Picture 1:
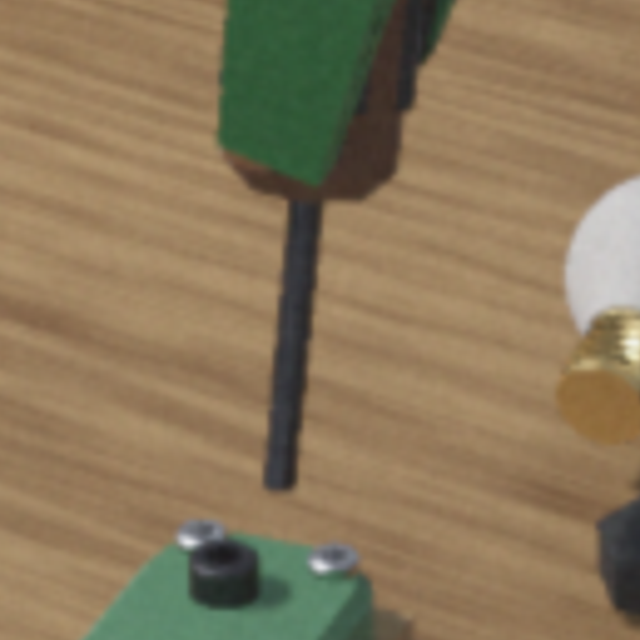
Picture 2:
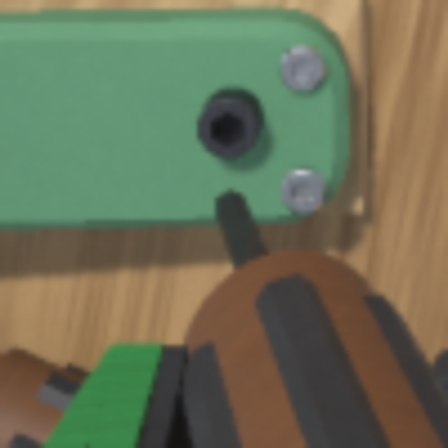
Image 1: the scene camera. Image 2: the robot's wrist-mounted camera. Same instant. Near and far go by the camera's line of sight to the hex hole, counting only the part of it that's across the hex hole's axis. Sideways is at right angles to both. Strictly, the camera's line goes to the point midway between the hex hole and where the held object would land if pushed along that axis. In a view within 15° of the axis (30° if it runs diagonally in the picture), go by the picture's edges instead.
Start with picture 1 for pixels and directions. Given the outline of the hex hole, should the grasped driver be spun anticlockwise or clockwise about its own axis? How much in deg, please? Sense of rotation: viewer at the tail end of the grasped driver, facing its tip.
Hard to tell from this view: somewhere between 8° clockwise and 25° anticlockwise. I'd look again from closer, or from another side.

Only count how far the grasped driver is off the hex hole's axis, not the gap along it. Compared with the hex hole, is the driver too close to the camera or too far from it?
Too close

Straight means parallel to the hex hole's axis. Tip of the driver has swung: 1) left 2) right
1

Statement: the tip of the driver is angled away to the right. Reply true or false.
false

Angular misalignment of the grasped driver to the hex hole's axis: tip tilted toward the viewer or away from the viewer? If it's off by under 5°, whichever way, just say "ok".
toward

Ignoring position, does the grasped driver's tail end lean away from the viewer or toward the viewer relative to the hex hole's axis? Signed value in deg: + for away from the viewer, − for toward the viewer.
15

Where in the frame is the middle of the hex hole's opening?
(224, 554)

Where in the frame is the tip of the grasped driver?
(278, 489)

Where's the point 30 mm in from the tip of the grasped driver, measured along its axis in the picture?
(305, 213)

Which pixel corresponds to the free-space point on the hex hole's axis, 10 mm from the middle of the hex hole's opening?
(222, 473)

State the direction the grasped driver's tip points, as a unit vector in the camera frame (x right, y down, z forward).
[-0.11, 0.98, 0.18]

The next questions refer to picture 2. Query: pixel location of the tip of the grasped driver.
(229, 204)

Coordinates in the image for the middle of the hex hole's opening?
(227, 129)

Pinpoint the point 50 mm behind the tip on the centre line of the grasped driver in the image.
(318, 438)

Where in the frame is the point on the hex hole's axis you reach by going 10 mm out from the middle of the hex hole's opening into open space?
(215, 159)

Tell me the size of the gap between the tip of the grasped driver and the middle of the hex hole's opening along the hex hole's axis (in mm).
8.5 mm

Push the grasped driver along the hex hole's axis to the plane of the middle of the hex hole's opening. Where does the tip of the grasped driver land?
(239, 176)

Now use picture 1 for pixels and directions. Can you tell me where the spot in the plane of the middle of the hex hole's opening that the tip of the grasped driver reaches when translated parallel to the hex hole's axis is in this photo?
(279, 558)
